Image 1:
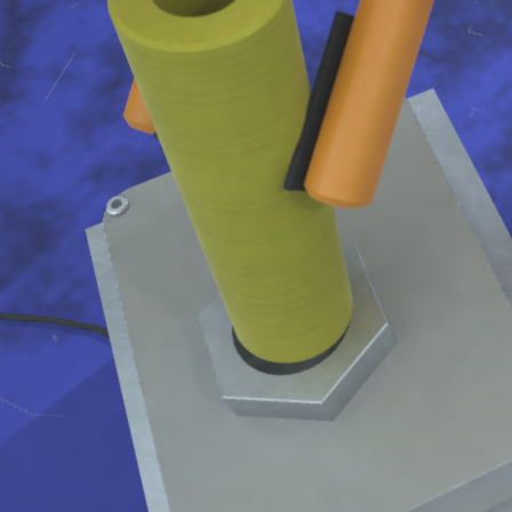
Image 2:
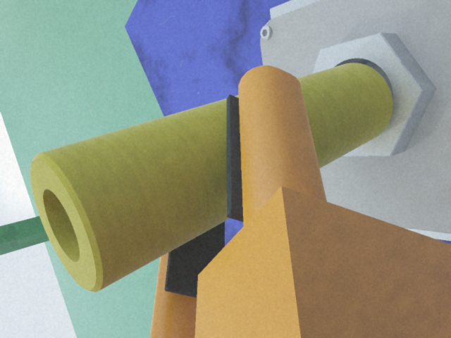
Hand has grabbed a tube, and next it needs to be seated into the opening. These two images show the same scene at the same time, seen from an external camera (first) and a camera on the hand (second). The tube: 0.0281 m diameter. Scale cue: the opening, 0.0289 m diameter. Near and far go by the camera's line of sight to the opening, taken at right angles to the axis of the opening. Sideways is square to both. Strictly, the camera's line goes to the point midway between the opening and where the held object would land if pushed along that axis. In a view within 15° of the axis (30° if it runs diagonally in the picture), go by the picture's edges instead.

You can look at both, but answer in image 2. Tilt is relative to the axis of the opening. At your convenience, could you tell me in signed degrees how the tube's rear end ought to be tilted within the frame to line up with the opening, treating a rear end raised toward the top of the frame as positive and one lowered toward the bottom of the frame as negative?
+8°
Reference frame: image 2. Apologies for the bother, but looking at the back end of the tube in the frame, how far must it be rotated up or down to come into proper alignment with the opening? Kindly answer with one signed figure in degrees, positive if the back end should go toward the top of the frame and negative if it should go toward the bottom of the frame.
+8°
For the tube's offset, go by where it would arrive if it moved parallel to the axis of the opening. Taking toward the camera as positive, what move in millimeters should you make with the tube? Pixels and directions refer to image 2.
-1.0 mm
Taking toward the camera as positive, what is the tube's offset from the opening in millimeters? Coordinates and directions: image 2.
1.0 mm
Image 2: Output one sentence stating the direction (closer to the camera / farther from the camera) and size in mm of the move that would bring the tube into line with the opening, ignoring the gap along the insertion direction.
Move it 1.0 mm farther from the camera.
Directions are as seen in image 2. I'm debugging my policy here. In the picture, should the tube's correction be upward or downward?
Upward
